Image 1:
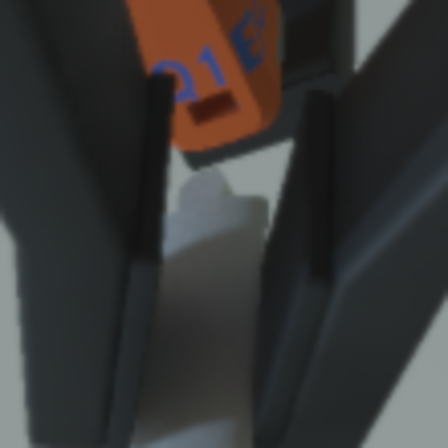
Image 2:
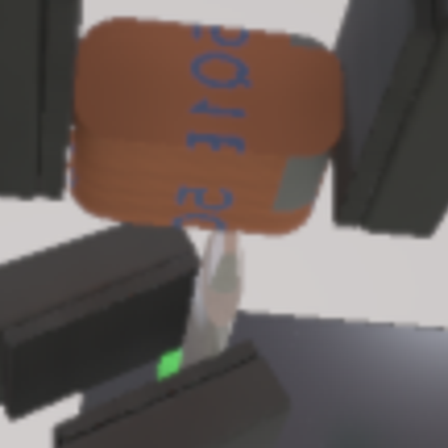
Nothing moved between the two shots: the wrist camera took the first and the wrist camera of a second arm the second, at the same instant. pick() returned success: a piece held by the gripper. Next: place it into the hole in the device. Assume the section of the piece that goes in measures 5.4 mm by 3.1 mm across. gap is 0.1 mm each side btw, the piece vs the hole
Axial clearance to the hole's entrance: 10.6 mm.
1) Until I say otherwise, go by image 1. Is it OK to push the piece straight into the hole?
Yes. It's lined up and straight, so slide it straight in.
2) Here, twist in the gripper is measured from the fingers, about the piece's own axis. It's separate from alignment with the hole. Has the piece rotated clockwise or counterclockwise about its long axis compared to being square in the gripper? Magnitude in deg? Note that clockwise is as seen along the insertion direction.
Counterclockwise, 31°
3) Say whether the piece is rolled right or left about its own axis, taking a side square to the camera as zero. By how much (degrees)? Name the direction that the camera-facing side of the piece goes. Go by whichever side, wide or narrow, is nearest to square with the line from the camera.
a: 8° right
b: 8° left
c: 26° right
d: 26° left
d
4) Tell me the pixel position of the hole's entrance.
(212, 108)
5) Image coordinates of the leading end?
(207, 175)
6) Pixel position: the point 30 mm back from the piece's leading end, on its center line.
(193, 391)
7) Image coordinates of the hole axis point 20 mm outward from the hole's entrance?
(204, 239)
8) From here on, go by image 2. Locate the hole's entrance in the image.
(245, 191)
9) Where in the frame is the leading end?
(230, 243)
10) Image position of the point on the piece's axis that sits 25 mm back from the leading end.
(202, 345)
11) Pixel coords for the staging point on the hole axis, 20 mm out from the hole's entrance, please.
(220, 284)
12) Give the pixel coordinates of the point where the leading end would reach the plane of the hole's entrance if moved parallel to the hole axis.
(244, 190)
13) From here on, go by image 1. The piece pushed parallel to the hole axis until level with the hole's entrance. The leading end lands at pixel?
(212, 107)
